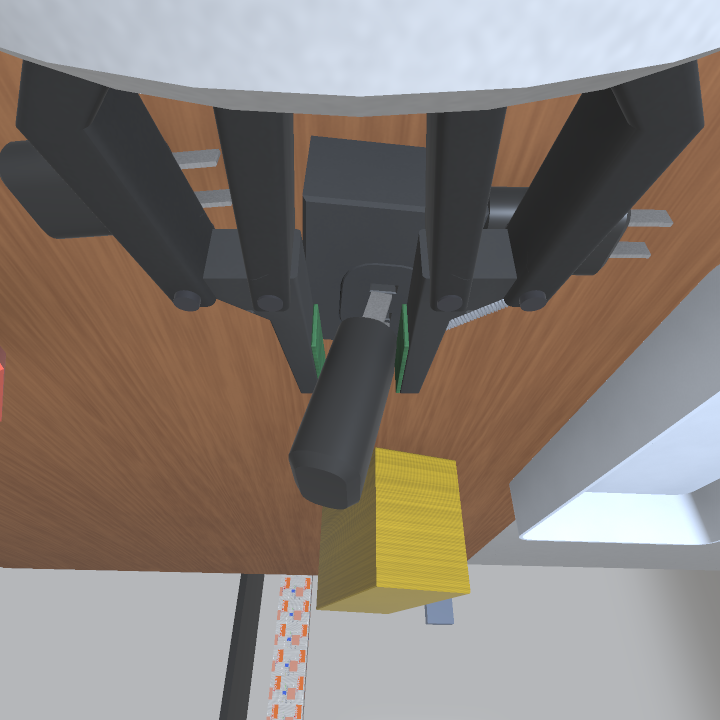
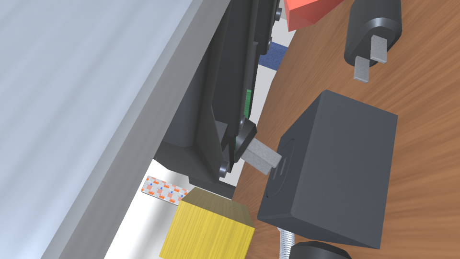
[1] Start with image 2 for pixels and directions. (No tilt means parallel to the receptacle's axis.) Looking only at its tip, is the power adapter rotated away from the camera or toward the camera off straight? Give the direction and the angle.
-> Toward the camera, 3°
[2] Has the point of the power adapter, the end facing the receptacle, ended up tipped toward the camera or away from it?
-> Toward the camera
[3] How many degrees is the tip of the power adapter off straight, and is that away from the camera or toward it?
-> 3°, toward the camera
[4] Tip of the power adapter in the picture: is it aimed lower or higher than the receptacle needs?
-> lower
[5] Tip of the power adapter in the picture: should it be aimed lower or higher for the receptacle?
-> higher
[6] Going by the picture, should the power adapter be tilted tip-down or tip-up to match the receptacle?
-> tip-up
